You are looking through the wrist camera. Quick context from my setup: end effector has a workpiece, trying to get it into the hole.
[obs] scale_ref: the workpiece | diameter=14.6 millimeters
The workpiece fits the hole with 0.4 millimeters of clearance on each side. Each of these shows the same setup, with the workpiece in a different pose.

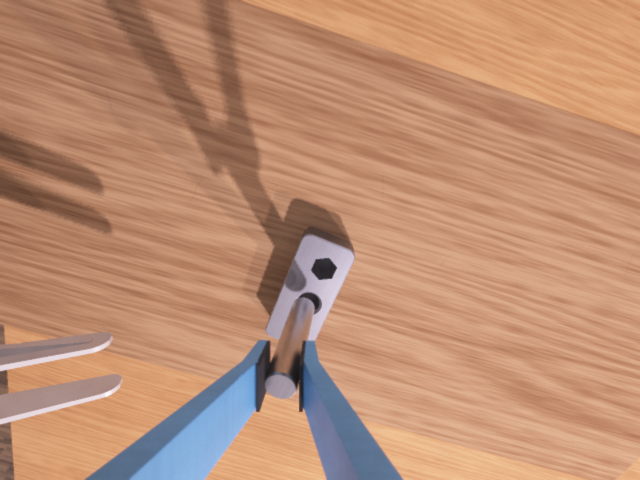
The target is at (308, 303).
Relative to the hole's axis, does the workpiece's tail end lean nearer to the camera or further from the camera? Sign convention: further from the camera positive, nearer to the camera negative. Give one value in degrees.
+1
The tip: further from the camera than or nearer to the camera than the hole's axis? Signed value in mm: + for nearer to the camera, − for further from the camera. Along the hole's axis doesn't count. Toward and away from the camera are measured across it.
+4
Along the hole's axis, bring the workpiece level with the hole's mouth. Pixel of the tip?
(305, 298)
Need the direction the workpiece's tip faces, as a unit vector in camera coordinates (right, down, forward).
[0.10, -0.32, 0.94]

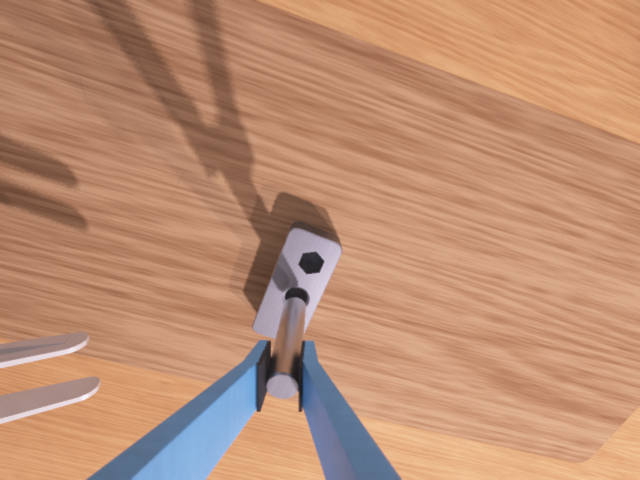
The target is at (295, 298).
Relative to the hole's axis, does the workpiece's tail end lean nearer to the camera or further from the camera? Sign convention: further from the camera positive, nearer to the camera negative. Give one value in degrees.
0
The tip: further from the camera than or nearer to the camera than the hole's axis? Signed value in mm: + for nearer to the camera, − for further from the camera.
0
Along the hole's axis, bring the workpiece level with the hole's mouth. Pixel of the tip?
(295, 298)
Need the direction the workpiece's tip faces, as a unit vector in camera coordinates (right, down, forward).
[-0.01, -0.32, 0.95]

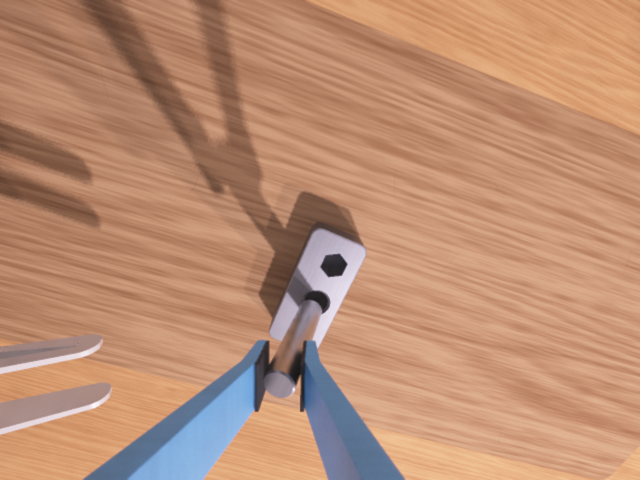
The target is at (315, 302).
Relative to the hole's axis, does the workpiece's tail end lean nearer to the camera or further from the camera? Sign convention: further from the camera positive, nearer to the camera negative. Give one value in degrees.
0
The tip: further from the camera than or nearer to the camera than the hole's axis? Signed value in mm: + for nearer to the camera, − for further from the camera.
-3
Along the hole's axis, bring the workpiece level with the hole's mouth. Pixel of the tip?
(311, 307)
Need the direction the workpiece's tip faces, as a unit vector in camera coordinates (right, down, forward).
[0.20, -0.28, 0.94]

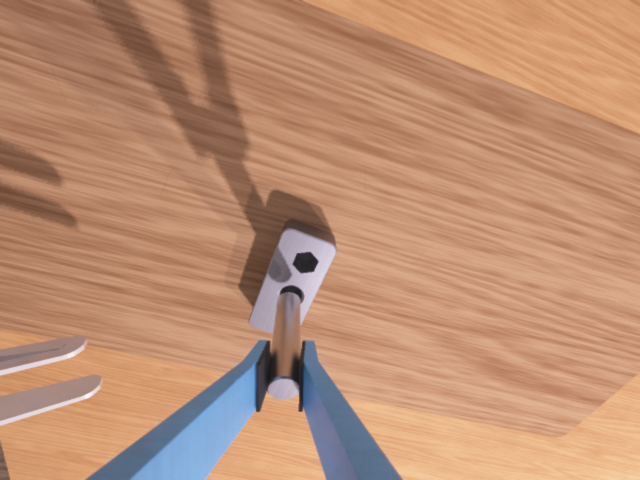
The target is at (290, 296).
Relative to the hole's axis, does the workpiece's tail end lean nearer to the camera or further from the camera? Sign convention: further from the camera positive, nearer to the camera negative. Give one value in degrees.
-1
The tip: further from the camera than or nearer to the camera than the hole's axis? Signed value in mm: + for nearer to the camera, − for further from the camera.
+5
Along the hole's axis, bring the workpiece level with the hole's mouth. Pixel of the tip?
(290, 290)
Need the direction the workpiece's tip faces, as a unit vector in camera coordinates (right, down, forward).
[-0.08, -0.41, 0.91]

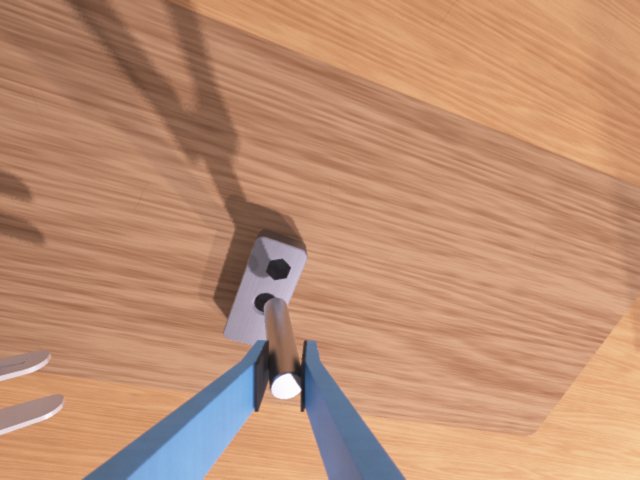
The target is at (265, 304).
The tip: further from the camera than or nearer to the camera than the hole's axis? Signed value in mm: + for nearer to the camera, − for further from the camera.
+10
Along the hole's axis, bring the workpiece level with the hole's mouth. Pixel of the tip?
(277, 293)
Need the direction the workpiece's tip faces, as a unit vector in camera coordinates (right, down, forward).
[-0.24, -0.32, 0.92]

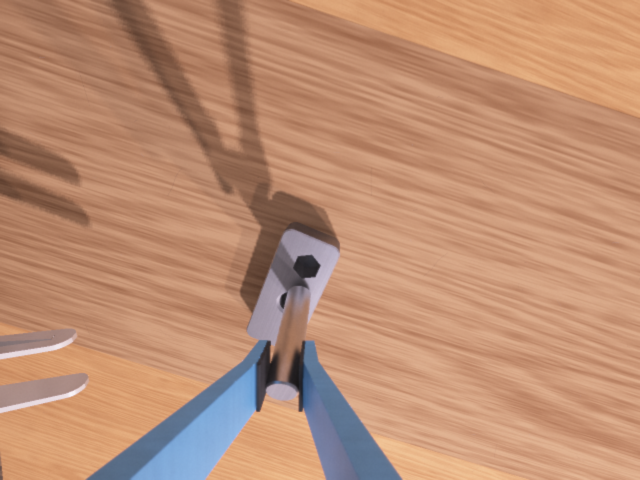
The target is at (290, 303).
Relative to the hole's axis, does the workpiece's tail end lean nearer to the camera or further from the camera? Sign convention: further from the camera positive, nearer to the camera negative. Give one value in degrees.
+12
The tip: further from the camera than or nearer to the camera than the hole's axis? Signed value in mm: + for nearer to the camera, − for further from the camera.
+10
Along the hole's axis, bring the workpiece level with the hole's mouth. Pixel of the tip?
(299, 292)
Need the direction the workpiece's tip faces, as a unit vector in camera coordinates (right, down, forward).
[0.06, -0.52, 0.85]

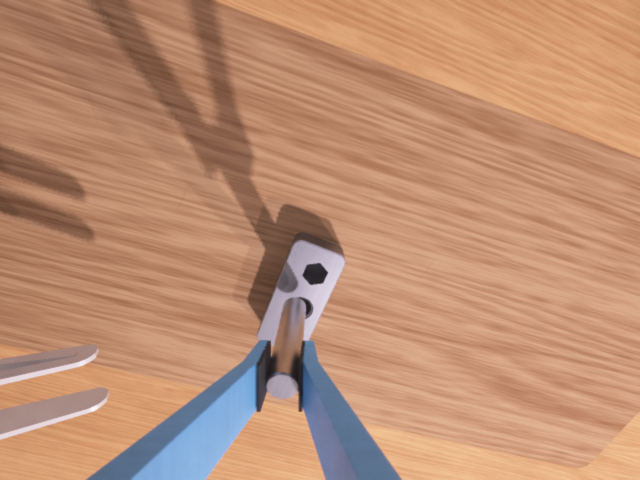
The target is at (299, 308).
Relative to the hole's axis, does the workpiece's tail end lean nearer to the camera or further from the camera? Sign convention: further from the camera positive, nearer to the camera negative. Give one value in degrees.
0
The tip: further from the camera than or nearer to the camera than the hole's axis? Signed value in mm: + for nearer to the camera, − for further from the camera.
+7
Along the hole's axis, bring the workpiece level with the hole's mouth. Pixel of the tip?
(295, 298)
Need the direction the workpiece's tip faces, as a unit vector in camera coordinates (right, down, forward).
[-0.01, -0.32, 0.95]

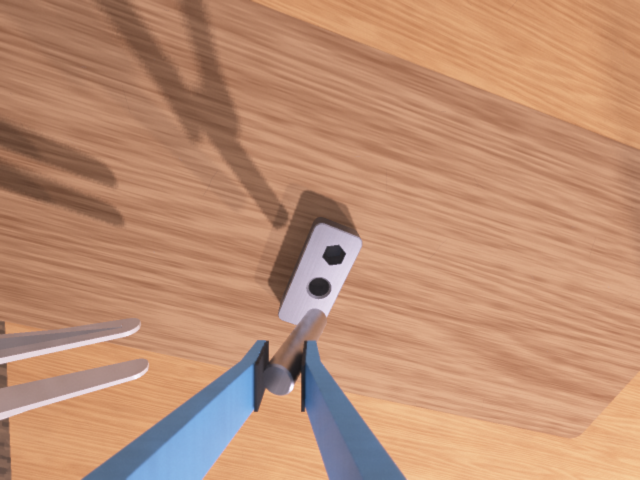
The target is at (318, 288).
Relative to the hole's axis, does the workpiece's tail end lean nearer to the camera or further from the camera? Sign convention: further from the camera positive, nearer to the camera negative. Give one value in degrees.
-11
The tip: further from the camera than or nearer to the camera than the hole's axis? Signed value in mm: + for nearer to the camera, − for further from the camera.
-6
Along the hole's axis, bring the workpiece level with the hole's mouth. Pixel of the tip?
(315, 295)
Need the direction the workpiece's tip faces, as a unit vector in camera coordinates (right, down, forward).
[0.27, -0.14, 0.95]
